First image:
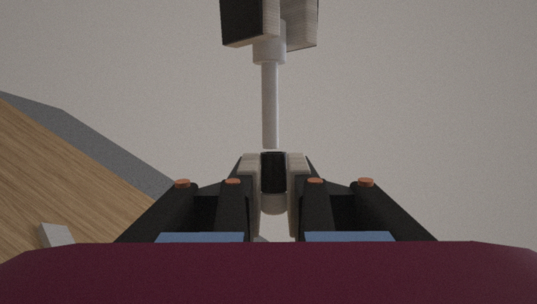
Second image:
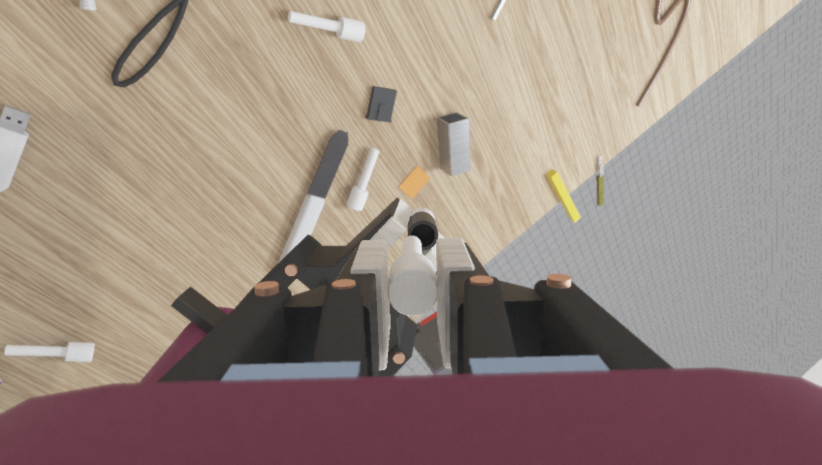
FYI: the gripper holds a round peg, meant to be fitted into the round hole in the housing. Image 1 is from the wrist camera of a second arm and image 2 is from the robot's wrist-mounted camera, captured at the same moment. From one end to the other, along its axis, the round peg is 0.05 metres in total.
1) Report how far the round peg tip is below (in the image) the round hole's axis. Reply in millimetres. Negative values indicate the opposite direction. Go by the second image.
+2.8
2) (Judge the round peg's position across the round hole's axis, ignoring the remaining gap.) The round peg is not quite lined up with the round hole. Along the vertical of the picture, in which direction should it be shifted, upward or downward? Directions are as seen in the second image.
Upward
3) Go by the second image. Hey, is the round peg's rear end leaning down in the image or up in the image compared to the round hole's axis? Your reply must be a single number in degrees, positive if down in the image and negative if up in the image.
0
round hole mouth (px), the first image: (273, 152)
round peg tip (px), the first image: (270, 148)
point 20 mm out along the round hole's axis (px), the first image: (272, 105)
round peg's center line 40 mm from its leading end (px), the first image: (269, 49)
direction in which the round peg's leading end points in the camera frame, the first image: [0.01, 0.99, 0.10]
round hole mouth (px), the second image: (423, 235)
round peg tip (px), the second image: (411, 244)
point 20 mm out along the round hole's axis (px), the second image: (424, 250)
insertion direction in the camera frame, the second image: [-0.01, -0.23, 0.97]
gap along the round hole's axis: 2.2 mm
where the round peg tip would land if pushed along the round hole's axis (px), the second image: (411, 242)
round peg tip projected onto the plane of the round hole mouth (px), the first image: (270, 153)
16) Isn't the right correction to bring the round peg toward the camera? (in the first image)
No
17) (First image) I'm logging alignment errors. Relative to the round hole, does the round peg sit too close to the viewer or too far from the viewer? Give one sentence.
It sits too close to the viewer.
